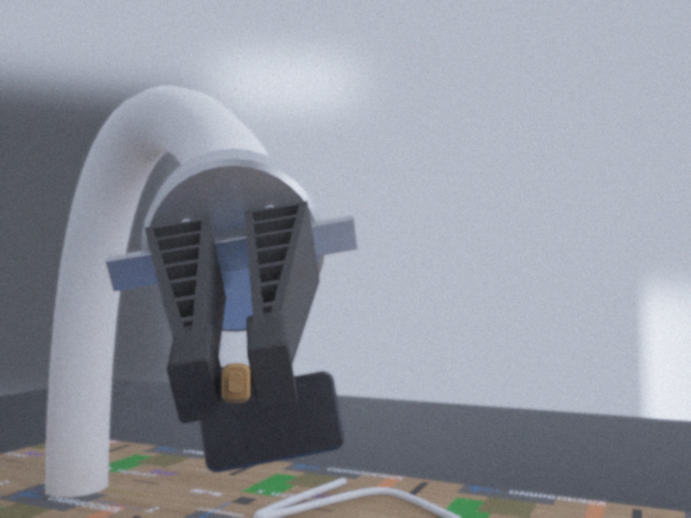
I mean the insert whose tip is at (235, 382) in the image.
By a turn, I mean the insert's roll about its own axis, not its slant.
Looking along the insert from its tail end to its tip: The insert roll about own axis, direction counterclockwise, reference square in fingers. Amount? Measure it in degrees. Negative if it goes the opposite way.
9.3
